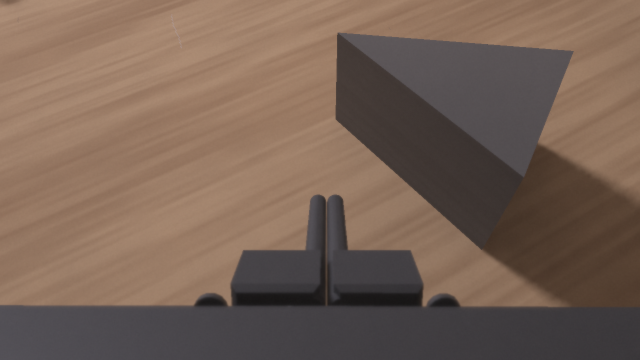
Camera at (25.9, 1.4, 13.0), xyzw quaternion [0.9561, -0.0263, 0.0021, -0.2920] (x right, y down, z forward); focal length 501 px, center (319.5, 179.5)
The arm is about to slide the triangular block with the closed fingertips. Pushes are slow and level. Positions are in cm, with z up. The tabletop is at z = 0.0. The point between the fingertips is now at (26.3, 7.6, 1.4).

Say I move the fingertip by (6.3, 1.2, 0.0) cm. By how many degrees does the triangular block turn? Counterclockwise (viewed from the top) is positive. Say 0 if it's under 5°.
43

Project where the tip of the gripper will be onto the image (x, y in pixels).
(553, 182)

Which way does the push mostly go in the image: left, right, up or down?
right

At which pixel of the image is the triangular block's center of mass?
(458, 127)

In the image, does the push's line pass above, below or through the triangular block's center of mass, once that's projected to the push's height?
Below it
